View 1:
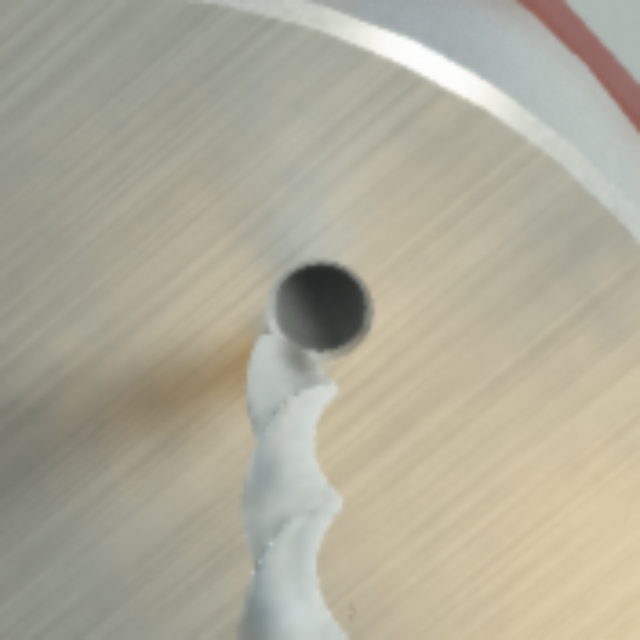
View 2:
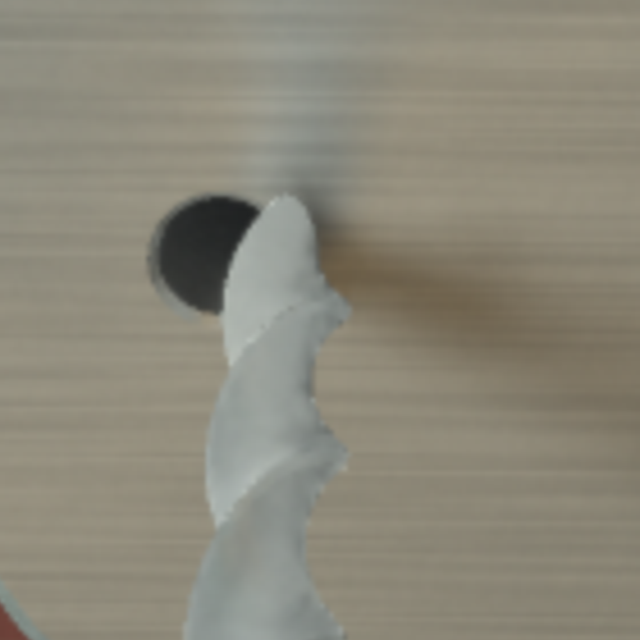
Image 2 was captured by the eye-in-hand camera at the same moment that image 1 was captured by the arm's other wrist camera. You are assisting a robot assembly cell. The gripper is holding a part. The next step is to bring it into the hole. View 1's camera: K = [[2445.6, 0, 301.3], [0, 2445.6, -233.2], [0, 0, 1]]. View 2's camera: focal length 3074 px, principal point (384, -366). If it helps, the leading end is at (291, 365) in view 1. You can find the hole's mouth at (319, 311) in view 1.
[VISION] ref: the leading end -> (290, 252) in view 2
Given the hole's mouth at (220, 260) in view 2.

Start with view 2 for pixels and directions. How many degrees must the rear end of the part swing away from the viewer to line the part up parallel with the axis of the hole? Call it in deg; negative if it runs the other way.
1.6
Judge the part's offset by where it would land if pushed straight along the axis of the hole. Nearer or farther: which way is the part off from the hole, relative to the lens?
Nearer
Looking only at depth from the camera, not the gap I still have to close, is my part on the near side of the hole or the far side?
It's on the near side.
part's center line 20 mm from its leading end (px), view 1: (293, 562)
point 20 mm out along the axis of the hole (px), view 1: (319, 487)
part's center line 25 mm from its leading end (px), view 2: (270, 566)
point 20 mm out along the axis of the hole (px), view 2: (188, 512)
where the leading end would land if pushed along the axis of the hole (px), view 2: (291, 239)
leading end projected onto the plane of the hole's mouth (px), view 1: (292, 355)
